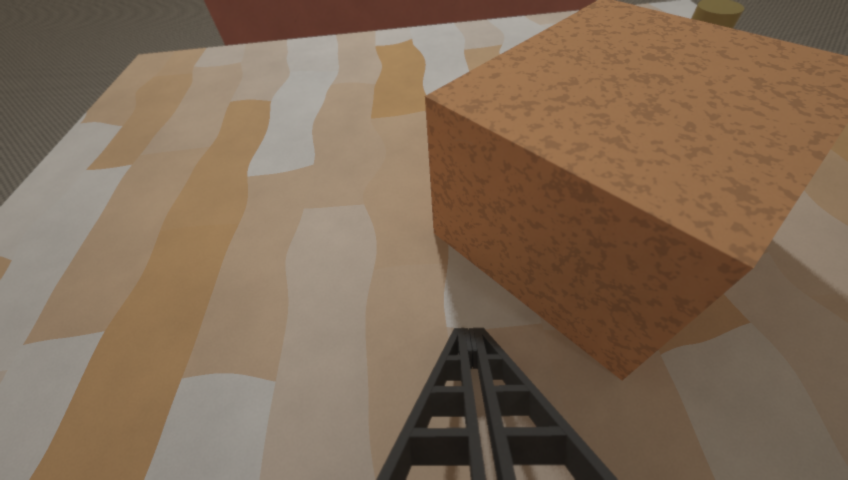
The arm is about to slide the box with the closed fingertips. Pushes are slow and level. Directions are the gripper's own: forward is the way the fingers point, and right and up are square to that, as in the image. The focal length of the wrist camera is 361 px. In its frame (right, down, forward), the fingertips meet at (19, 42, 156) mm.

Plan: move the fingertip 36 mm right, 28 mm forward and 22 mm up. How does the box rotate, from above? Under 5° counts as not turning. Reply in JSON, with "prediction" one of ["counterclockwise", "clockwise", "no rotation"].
{"prediction": "no rotation"}
